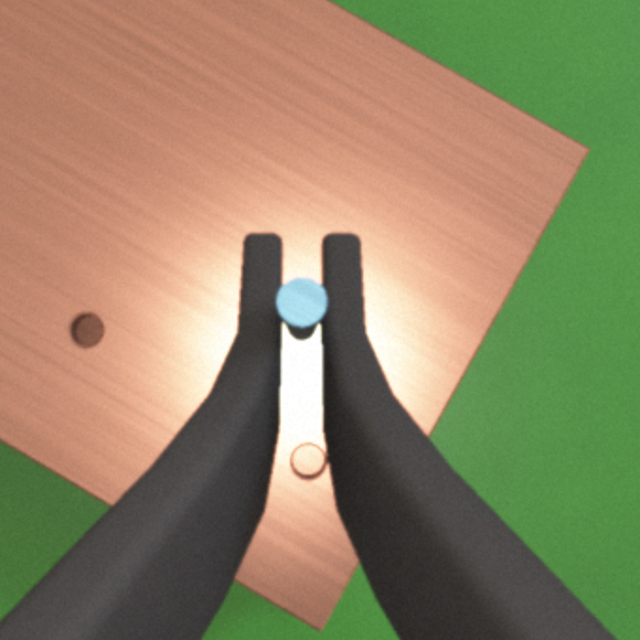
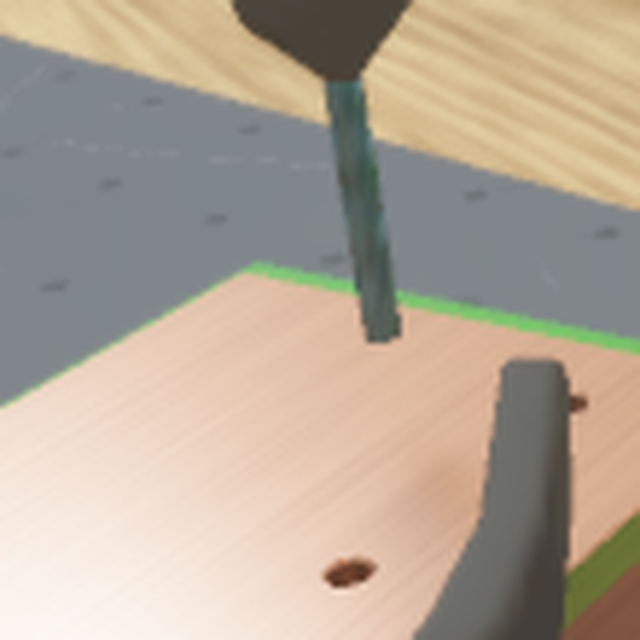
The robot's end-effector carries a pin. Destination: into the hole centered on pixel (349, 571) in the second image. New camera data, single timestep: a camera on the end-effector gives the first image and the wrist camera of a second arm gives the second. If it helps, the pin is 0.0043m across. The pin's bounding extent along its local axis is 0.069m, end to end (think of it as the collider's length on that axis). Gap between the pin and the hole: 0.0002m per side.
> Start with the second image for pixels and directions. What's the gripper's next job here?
Shift the pin 7.5 mm left and 31.1 mm to the near side. Then slide it straight in.
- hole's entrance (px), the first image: [85, 330]
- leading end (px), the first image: [301, 326]
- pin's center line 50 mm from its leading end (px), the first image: [301, 310]
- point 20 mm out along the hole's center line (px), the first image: [59, 325]
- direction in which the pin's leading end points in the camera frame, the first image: [-0.03, 0.14, 0.99]
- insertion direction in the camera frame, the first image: [-0.03, 0.14, 0.99]
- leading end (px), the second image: [383, 335]
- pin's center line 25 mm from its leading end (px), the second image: [349, 123]
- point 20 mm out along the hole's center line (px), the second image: [317, 393]
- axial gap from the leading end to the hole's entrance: 10.5 mm
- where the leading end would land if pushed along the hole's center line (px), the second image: [396, 417]
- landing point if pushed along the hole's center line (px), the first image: [301, 328]
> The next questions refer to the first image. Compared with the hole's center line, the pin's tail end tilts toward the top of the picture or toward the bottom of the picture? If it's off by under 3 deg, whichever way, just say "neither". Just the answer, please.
neither
